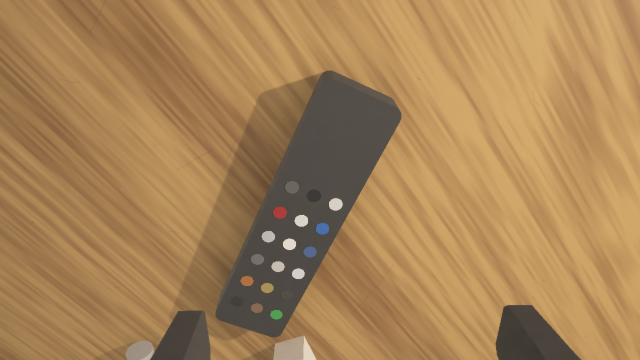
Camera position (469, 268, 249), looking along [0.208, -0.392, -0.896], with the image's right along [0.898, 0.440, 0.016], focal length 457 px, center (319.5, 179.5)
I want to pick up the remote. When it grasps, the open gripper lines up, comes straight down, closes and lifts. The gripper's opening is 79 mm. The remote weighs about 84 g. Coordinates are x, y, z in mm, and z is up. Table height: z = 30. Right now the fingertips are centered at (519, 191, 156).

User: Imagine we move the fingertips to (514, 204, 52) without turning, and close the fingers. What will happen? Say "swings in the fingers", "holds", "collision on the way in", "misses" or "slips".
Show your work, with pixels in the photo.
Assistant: Open fingertips: (253, 140) and (423, 138)
Their height above the table: 22 mm
Way in: clear.
Between the pads: nothing. They close 6 mm short of it.
Answer: misses
